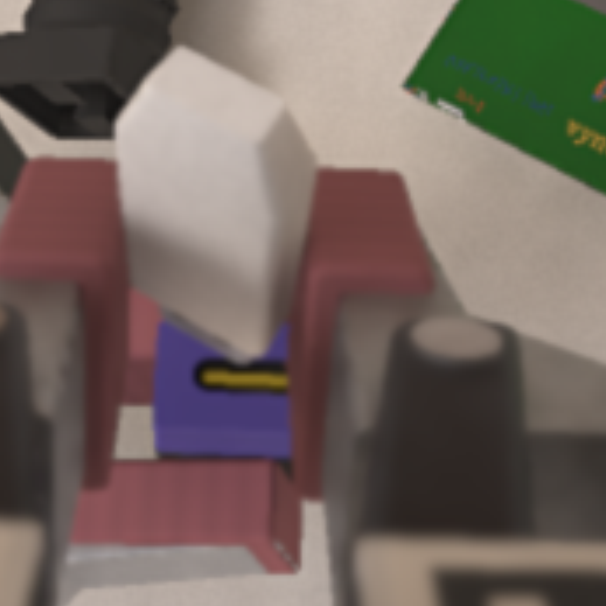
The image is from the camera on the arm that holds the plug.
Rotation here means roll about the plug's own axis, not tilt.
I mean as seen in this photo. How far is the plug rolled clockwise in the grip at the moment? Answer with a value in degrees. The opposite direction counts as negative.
29
